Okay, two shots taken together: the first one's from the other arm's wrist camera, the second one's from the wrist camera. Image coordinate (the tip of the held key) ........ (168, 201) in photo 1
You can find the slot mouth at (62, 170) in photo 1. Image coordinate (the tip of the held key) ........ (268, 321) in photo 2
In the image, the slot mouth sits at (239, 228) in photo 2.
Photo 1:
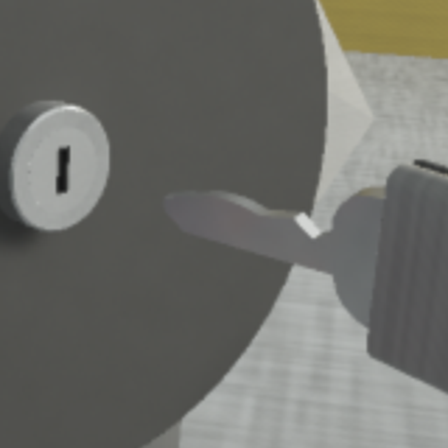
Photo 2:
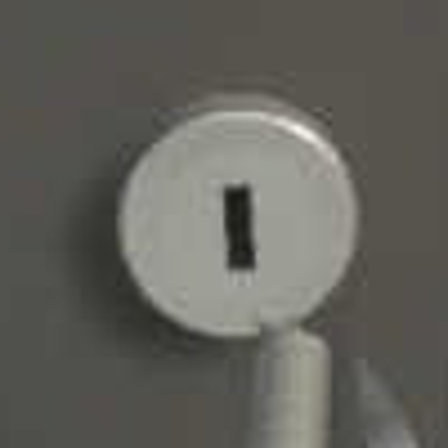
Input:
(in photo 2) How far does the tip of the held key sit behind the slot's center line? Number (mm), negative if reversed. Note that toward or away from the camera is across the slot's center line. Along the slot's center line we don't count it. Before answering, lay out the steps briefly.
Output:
Photo 2: leading end at (268, 321), slot at (239, 228)
Photo 1: leading end at (168, 201), slot at (62, 170)
Let g be the gap along the axis, d the offset away from photo 2's camera, and s the offset to the right in photo 2
s ≈ 0.3 mm
In photo 2 it looks 6.9 mm out along the axis: 0.34 g + 0.94 d = 6.9
In photo 1 it looks 14.6 mm out along the axis: 0.66 g + 0.4 d + 0.63 s = 14.6
Solving: g = 22.3 mm, d = -0.7 mm
Answer: -0.7

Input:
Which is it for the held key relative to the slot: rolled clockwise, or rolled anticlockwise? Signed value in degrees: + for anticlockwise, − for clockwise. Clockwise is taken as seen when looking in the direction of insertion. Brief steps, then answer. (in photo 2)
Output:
Across its leading end, its midline runs from (256, 325) to (280, 316)
Matched to the slot, that would run from (256, 322) to (280, 319)
So it's rolled about 15° anticlockwise
Answer: +15
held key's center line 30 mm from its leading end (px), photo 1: (363, 256)
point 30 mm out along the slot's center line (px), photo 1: (209, 221)
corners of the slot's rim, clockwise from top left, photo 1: (57, 147), (70, 145), (67, 192), (55, 194)
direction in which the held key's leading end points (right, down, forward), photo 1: [-0.71, -0.24, 0.66]
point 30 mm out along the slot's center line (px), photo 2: (277, 370)
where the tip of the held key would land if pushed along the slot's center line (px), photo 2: (240, 220)
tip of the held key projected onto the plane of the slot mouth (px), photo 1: (63, 166)
